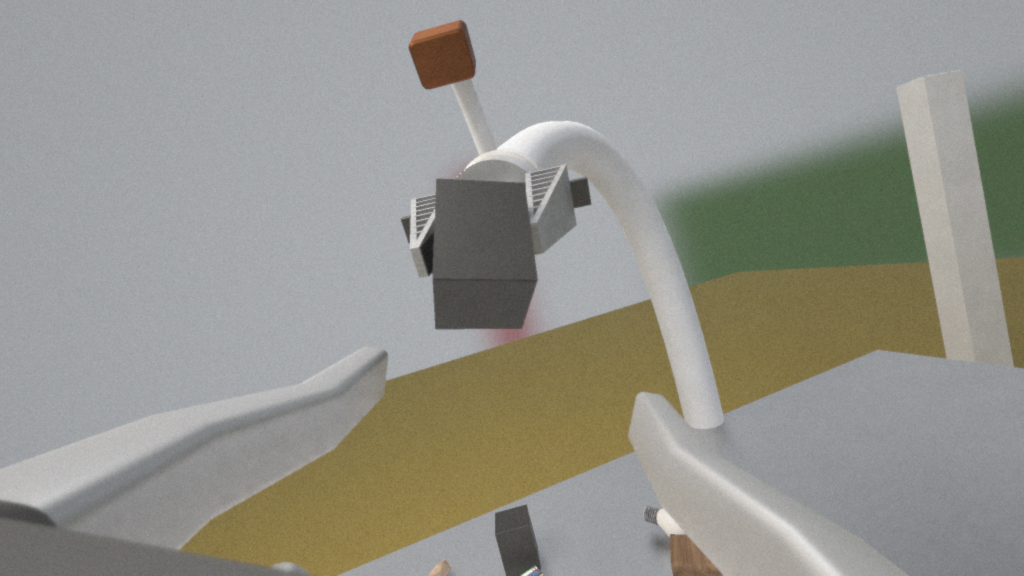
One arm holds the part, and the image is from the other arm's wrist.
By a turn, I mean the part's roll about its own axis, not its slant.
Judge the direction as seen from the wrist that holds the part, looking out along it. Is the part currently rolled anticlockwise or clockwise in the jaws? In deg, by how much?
20° anticlockwise
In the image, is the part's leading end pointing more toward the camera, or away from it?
toward
